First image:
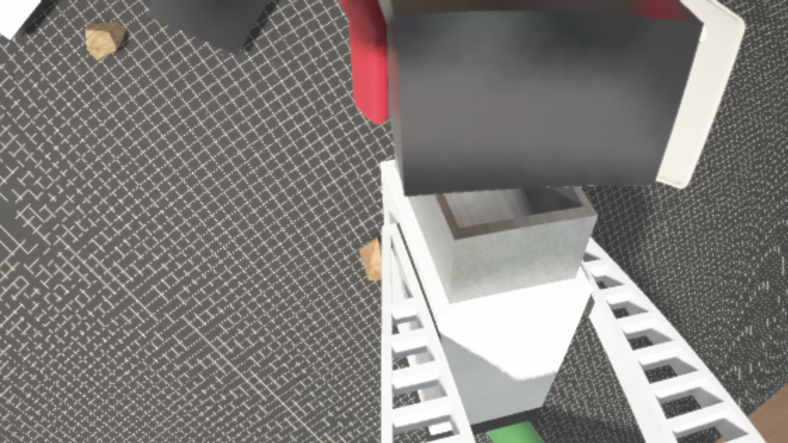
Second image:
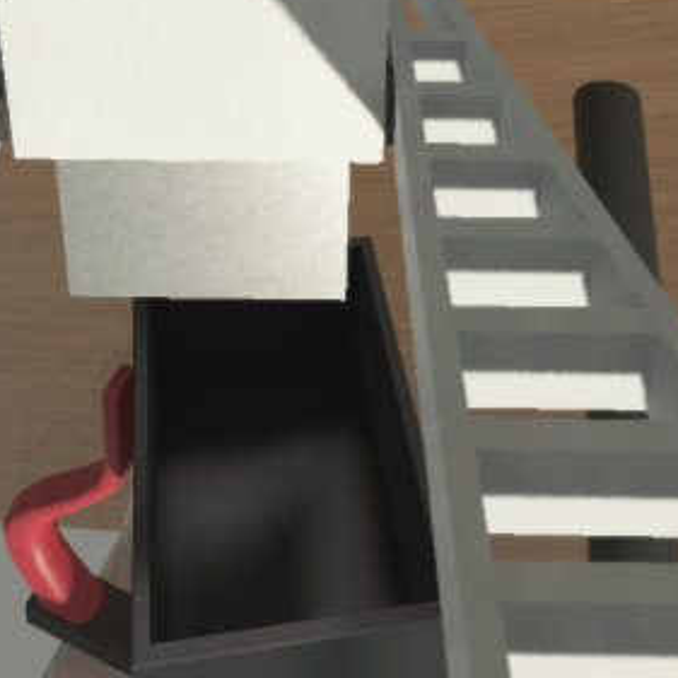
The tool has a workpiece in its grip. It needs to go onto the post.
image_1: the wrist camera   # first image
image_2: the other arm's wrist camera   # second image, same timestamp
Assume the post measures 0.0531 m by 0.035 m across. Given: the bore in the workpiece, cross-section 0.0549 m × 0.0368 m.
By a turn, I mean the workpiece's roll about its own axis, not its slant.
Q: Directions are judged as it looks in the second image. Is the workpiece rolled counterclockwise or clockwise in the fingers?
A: counterclockwise
